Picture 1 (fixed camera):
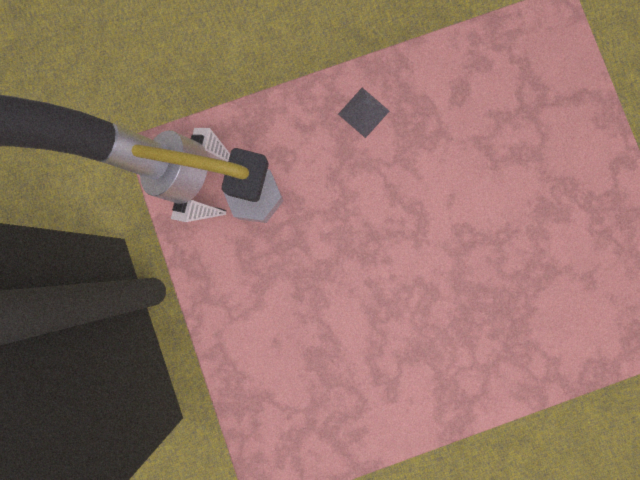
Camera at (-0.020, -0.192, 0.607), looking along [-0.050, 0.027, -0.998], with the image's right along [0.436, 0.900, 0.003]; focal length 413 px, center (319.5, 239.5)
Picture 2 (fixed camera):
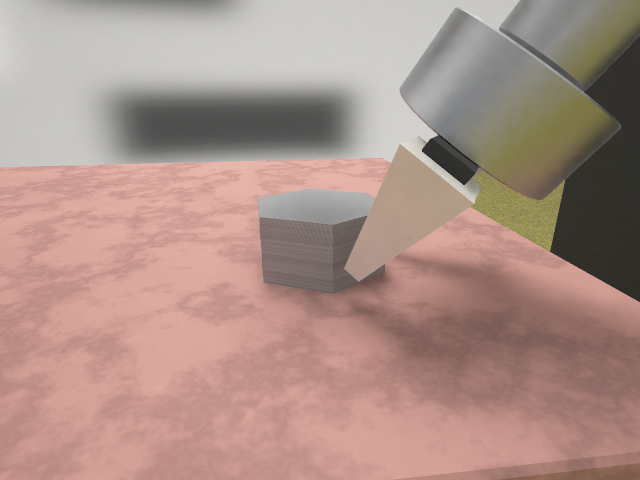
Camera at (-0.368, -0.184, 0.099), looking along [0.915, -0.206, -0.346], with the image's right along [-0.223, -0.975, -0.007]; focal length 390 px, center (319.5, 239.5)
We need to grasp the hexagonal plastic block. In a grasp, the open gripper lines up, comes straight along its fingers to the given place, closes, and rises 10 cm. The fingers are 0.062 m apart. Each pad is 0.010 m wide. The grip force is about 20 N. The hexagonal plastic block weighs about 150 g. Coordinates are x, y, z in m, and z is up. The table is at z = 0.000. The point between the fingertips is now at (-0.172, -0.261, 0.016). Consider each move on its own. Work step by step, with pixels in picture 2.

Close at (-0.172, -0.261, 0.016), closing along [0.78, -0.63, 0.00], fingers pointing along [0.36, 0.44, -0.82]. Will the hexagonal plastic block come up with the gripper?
Open fingertips: (356, 270) and (391, 233)
Their height above the table: 0.016 m
Way in: clear.
The fingers overlap it by 0.014 m from their tips.
They only catch its edge, so the first finger pushes it aside.
Answer: No.

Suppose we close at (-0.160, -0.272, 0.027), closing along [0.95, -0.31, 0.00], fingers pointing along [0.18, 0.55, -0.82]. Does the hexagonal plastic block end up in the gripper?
Open fingertips: (391, 240) and (383, 208)
Their height above the table: 0.027 m
Way in: clear.
The fingers overlap it by 0.005 m from their tips.
They only catch its edge, so the first finger pushes it aside.
Answer: No
